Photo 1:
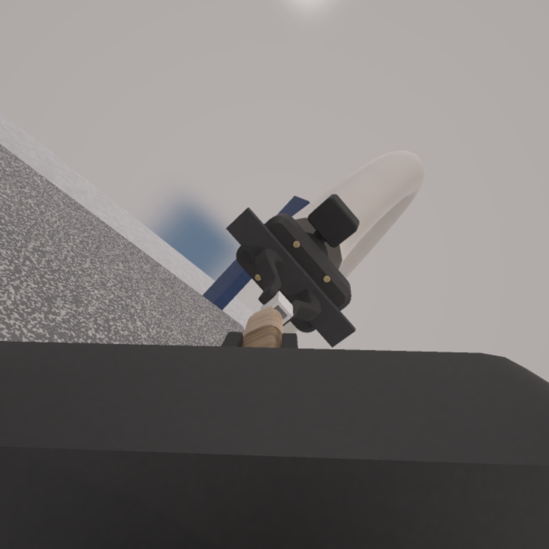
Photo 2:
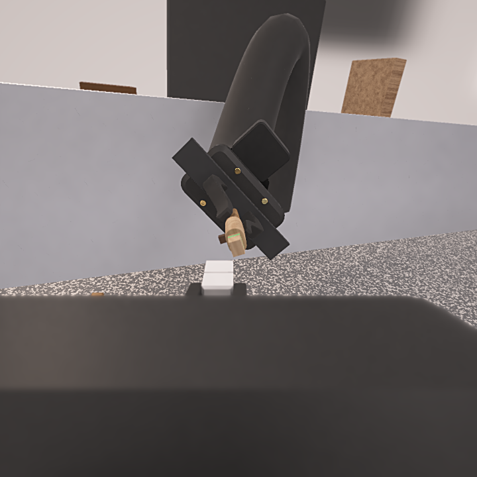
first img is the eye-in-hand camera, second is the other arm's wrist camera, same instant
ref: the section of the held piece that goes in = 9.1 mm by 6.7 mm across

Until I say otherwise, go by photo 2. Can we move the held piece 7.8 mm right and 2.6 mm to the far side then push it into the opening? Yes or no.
No. That move goes the wrong way. Twist the held piece 17 degrees counterclockwise, as seen from its back end. Move the held piece 7.8 mm left and 2.6 mm to the far side. Then push it straight in.
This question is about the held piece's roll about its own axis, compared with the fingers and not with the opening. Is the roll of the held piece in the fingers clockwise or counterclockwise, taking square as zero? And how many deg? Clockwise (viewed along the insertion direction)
Counterclockwise, 25 degrees
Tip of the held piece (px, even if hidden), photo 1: (265, 315)
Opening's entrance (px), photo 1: (275, 316)
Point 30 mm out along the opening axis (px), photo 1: (273, 334)
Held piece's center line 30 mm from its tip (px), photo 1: (262, 338)
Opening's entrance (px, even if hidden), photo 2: (220, 274)
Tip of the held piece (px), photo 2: (236, 248)
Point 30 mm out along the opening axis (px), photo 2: (222, 249)
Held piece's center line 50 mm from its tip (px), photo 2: (234, 220)
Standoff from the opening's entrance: 25.9 mm
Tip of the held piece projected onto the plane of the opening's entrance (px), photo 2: (237, 269)
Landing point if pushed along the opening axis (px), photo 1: (268, 302)
